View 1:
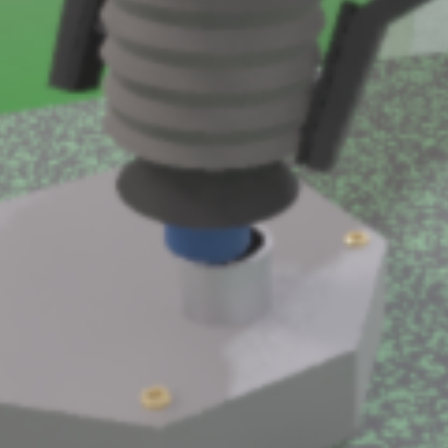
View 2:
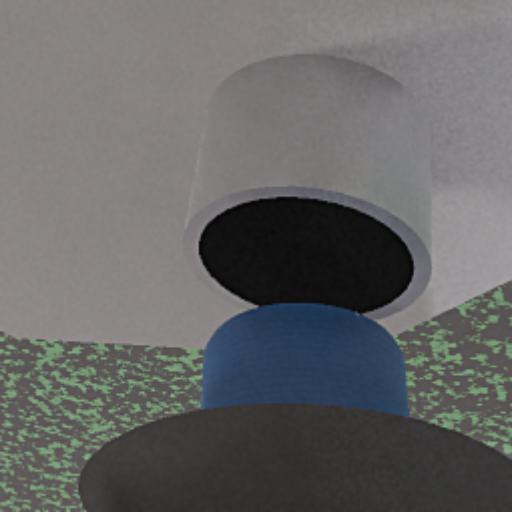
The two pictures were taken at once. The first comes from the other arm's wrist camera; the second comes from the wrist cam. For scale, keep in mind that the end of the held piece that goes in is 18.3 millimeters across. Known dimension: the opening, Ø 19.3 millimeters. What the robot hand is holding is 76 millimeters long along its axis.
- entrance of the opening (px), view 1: x=221, y=241
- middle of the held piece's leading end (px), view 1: x=206, y=241
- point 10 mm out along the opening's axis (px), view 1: x=219, y=201
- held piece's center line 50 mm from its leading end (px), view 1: x=214, y=14
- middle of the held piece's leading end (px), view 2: x=303, y=353
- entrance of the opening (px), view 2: x=304, y=261
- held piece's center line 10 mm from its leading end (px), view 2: x=304, y=461
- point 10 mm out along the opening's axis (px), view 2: x=295, y=364
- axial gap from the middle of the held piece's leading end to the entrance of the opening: 5 mm
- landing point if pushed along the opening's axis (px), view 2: x=306, y=308
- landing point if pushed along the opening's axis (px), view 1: x=208, y=260

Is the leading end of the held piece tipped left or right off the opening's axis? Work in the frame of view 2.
left

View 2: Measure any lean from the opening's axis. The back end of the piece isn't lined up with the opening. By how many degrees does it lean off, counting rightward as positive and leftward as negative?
+5.0°

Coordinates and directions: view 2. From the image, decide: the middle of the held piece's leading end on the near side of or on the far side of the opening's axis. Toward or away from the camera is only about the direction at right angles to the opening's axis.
far side

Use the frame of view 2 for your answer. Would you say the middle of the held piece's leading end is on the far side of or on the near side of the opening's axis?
far side

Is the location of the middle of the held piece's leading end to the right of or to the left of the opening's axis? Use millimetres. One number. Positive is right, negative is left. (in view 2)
1

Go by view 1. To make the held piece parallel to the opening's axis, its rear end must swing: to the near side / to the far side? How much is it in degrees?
far side, 1.7°

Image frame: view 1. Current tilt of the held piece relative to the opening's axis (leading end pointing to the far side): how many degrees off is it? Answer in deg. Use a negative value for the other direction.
1.7
